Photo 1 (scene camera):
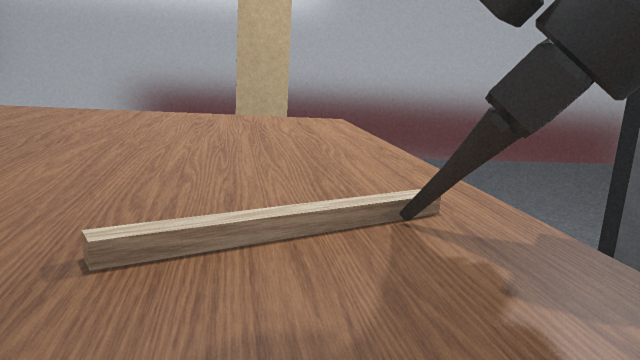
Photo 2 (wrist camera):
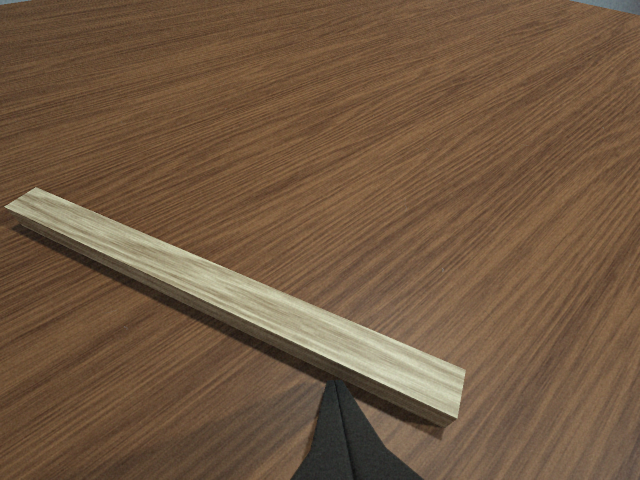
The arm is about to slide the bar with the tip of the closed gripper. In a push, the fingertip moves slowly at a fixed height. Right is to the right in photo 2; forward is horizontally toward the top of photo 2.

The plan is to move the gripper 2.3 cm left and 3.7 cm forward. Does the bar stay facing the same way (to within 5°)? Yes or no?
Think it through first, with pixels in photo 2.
The push goes from (334, 389) to (288, 314).
In photo 2, it goes mostly up.
The center of mass is at (197, 282). Projected to the push's height, it's at (199, 286).
The push's line passes right of the center of mass.
Pushing up, right of the center of mass, turns it counterclockwise.
Answer: No

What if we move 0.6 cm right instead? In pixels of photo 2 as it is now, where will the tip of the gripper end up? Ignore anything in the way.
(346, 389)

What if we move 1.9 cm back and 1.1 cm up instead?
(337, 433)

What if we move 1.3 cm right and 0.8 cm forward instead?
(362, 370)

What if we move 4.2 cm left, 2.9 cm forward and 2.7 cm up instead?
(240, 300)
